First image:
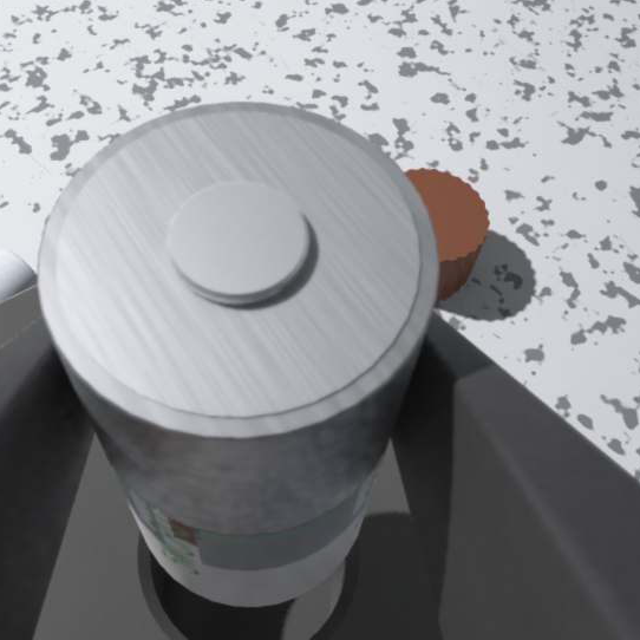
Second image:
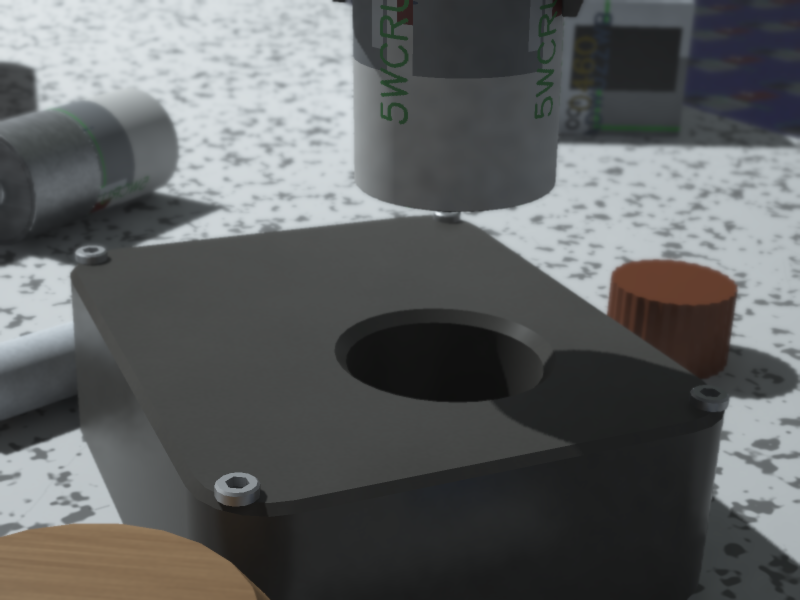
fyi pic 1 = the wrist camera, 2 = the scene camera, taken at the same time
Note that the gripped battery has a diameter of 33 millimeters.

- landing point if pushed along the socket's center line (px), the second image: [445, 348]
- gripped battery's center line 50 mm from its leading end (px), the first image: [241, 309]
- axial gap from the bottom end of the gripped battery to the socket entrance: 30 mm
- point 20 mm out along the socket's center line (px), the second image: [451, 242]
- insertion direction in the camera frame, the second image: [-0.04, 0.92, 0.38]
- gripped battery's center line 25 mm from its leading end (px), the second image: [457, 27]
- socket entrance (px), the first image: [248, 547]
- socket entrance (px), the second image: [445, 351]
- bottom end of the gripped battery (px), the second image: [454, 180]
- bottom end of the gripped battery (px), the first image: [250, 481]
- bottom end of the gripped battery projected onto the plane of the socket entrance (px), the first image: [248, 540]

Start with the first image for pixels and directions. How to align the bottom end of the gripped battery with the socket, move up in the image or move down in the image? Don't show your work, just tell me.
down

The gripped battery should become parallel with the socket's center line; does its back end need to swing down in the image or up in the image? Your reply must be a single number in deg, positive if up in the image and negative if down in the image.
0.8
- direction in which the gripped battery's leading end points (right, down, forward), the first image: [0.01, 0.58, 0.81]
